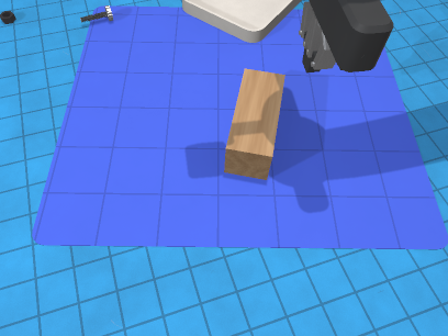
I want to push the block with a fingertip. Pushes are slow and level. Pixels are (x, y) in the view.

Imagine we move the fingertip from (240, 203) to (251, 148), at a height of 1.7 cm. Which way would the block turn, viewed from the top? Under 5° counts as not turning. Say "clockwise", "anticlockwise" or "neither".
neither
